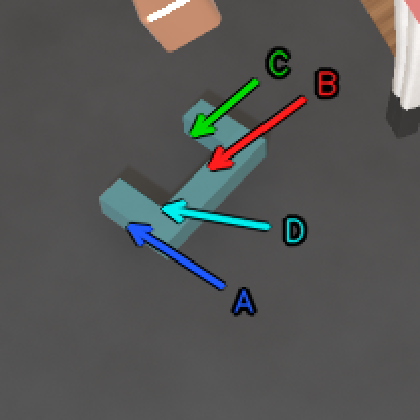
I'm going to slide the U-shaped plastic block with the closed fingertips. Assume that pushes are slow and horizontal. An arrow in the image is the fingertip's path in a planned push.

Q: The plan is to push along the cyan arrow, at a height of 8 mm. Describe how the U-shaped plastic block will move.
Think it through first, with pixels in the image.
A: The push goes from (266, 226) to (165, 208).
In the image, it goes mostly left.
The center of mass is at (192, 181).
The push's line passes below the center of mass.
Pushing left, below the center of mass, turns it clockwise.
Answer: It slides, and turns clockwise by about 25° (seen from above).
